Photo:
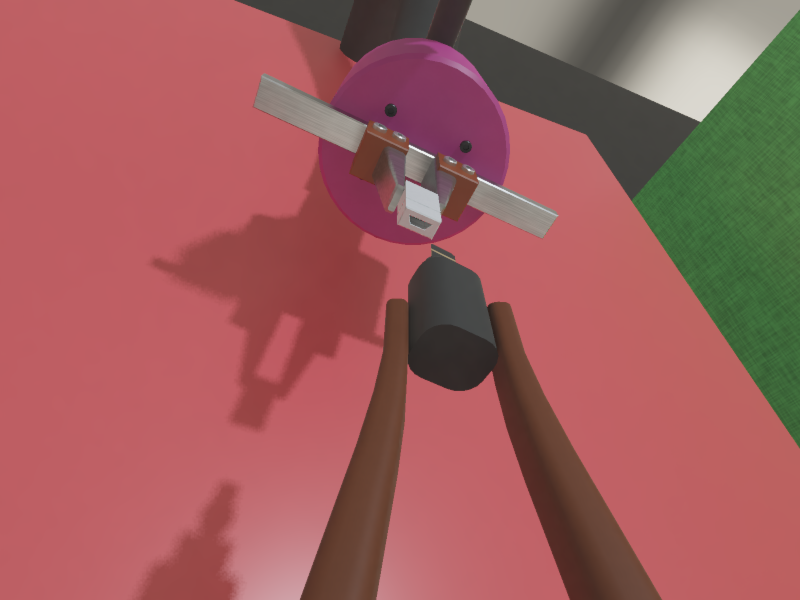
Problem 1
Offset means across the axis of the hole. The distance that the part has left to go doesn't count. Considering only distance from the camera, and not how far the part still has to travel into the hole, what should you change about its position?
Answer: Move it farther from the camera
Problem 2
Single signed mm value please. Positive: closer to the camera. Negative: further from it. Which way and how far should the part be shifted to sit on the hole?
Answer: -1.6
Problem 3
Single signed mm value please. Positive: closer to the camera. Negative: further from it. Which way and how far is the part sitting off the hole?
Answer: 1.6
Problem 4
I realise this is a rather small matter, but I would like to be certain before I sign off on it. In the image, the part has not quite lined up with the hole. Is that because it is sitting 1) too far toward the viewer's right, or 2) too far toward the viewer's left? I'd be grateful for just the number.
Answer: 1
